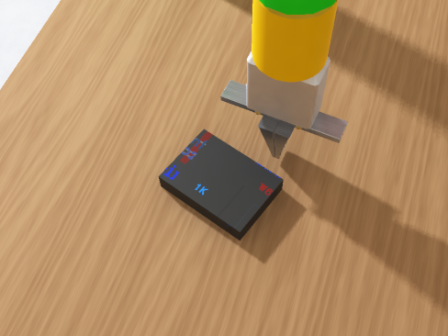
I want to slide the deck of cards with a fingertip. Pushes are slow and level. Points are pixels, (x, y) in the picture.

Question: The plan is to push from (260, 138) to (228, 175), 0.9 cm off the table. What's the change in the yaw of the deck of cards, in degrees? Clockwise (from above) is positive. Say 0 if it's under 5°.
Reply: 0
